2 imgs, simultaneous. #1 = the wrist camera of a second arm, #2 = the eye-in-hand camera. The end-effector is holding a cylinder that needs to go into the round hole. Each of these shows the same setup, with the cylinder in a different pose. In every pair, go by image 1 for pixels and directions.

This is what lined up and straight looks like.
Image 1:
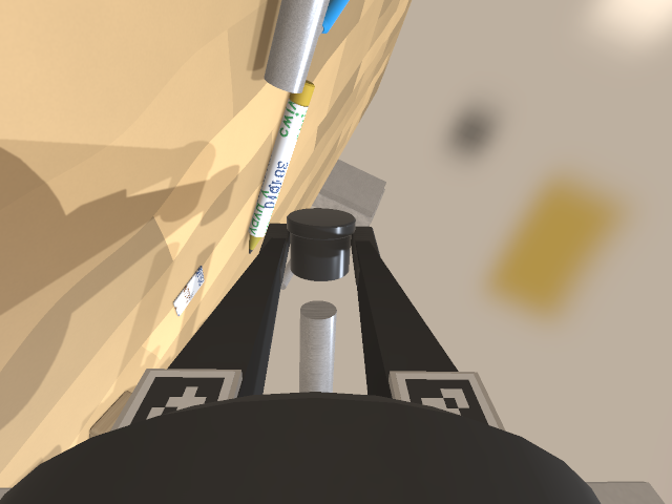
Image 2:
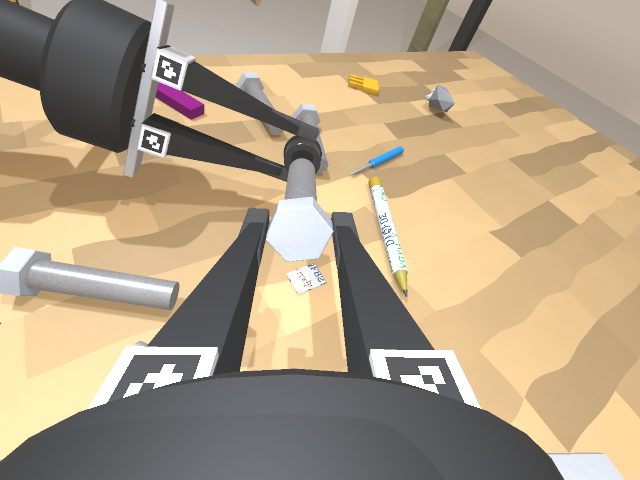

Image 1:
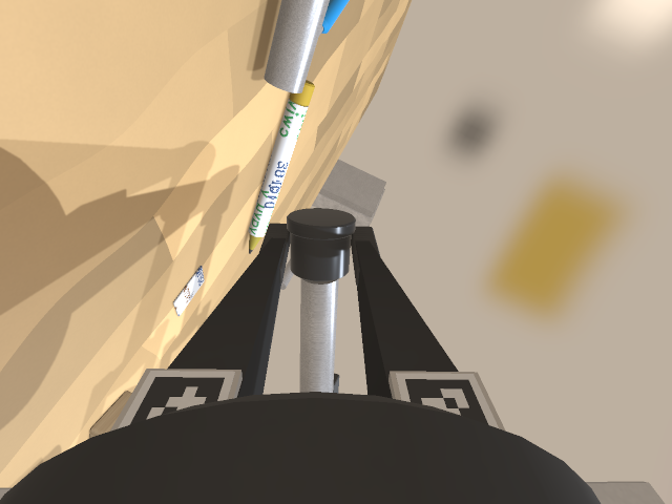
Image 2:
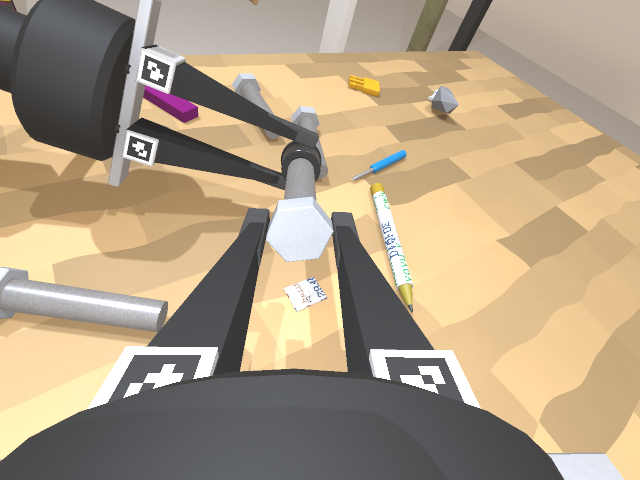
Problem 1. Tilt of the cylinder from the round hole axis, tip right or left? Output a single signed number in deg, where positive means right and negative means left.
0
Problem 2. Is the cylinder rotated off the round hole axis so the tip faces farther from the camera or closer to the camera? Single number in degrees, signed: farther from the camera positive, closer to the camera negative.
0
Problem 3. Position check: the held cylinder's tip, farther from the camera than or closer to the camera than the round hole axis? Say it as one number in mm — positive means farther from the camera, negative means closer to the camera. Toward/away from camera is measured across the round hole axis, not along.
-0.1
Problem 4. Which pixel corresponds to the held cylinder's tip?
x=319, y=275

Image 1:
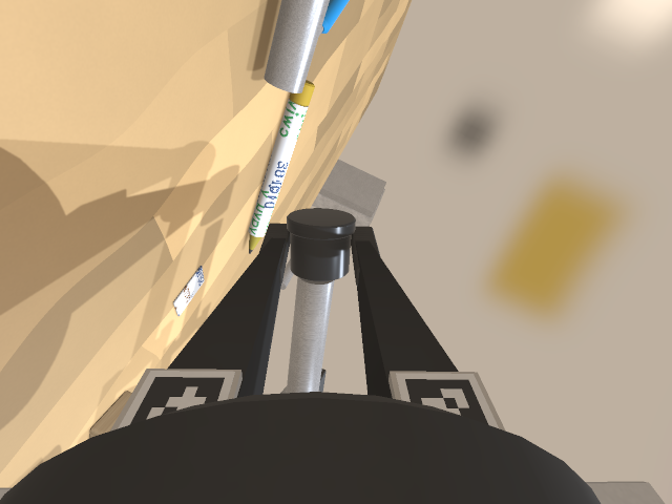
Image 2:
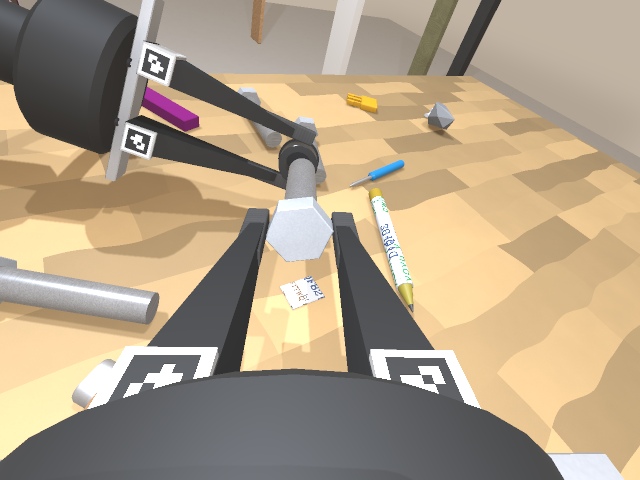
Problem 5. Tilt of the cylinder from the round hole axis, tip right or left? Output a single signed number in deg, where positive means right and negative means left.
5
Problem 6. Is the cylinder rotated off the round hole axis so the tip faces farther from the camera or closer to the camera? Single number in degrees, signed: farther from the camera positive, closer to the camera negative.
-2
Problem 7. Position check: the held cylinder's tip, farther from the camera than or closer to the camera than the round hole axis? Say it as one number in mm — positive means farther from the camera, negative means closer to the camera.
3.5
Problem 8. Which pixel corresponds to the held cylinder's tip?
x=316, y=275

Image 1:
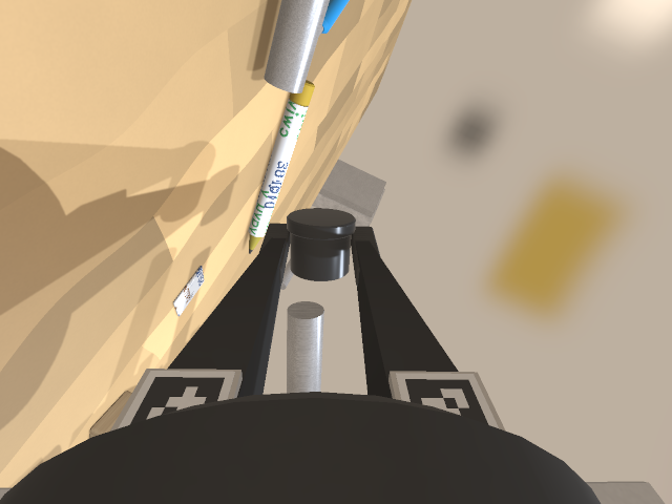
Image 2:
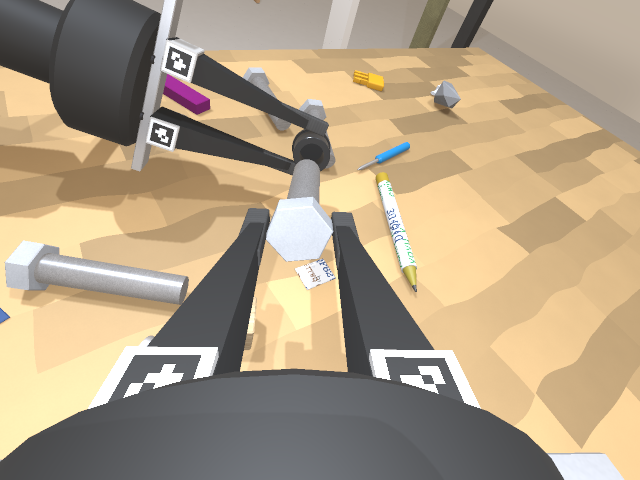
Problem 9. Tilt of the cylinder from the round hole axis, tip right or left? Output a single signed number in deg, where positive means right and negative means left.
0
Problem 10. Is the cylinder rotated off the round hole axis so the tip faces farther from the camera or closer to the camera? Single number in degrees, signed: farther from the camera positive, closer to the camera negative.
2
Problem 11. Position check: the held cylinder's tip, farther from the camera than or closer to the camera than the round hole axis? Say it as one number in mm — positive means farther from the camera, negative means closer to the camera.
-0.9
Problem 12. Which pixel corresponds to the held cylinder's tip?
x=305, y=309

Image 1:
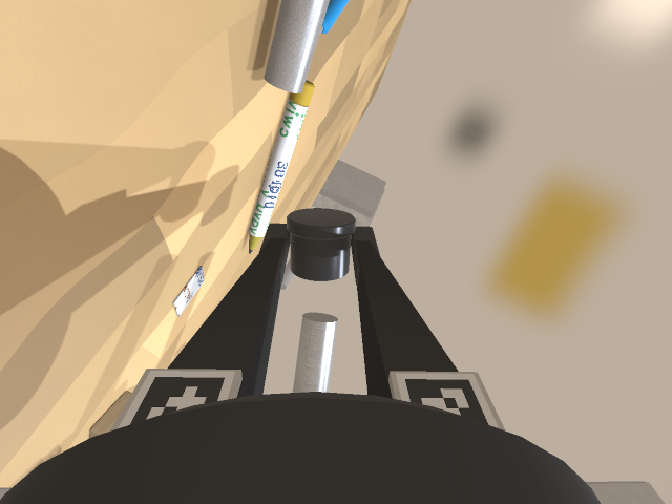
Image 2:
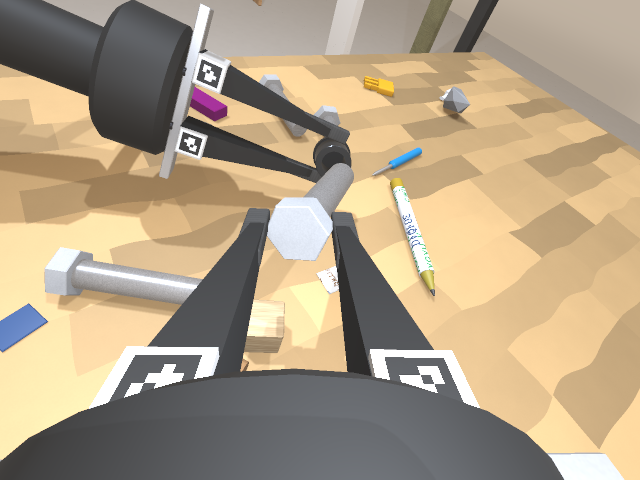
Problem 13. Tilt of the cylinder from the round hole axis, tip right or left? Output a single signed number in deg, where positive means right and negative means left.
6
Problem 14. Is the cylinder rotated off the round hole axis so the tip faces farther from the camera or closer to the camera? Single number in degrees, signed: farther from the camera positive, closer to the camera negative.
17
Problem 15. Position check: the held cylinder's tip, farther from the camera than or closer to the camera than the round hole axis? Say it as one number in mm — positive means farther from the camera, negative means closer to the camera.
2.9
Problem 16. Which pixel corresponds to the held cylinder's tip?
x=320, y=317
